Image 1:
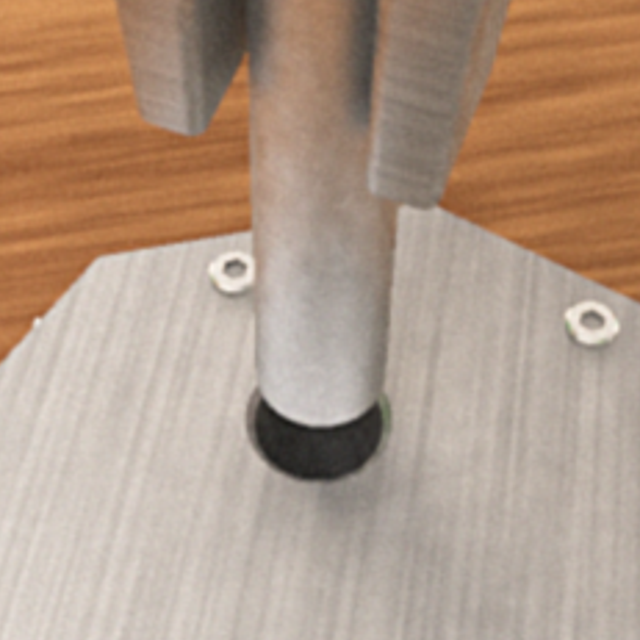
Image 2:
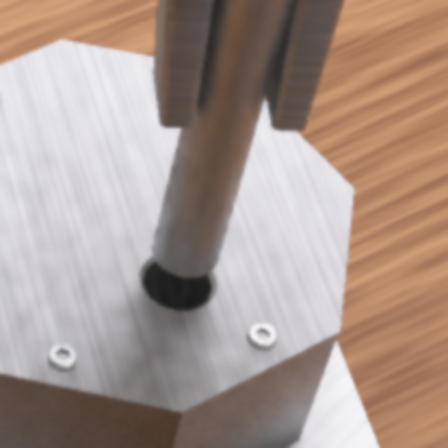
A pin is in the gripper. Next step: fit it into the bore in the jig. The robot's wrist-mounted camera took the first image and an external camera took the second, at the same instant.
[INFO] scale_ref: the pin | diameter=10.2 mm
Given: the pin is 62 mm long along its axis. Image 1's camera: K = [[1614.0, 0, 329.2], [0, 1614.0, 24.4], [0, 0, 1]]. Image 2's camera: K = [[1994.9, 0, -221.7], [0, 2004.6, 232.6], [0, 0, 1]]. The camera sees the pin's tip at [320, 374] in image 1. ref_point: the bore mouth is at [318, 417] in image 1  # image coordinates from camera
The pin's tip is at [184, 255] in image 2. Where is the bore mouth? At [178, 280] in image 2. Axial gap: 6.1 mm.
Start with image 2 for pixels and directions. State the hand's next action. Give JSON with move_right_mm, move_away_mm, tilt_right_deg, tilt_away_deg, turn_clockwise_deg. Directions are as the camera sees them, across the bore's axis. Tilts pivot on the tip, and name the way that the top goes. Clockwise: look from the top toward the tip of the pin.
{"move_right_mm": 0.1, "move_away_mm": 0.0, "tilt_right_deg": 0, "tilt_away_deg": 0, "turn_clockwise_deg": 0}
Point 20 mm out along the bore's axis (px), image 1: [324, 264]
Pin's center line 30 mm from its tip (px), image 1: [327, 113]
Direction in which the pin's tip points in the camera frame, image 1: [-0.02, 0.72, 0.69]
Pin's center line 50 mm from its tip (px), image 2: [249, 12]
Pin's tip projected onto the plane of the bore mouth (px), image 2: [177, 280]
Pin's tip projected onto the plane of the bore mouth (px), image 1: [319, 418]
